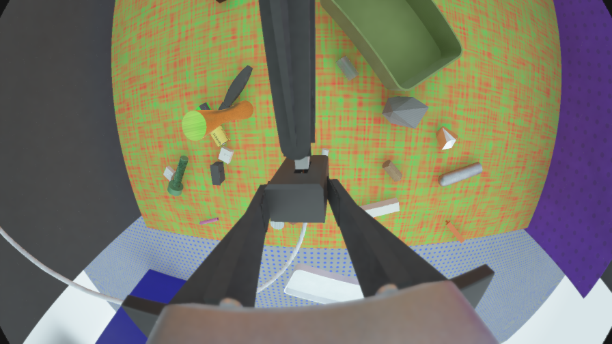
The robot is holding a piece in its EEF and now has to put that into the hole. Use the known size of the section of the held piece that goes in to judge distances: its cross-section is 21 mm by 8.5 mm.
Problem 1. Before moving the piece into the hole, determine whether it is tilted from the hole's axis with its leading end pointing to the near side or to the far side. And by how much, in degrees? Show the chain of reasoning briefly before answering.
If it were straight, the piece would be seen about 70° from end-on
It's seen about 64° from end-on
Its rear end leans 70 - 64 = 6° to the near side, so its leading end points to the far side
=> far side, 6 degrees

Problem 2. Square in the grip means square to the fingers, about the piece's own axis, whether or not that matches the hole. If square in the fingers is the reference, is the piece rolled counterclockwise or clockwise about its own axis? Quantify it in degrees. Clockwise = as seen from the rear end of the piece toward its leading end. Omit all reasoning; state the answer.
counterclockwise, 4 degrees

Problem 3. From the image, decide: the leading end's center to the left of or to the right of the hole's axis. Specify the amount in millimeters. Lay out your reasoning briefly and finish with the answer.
Leading end at [303, 162], hole at [303, 167]
Gap along the axis ≈ 2.1 mm
Pushed straight in, it lands at [303, 165]
Its miss has a component of 0.7 px right
Scale that way ≈ 1.43 px/mm
Offset = 0.7 / 1.43 = 0.5 mm
=> right, 0.5 mm
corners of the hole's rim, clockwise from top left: [299, 161], [311, 161], [307, 173], [293, 173]
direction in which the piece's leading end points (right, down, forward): [0.06, 0.88, 0.48]
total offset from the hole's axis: 3.4 mm
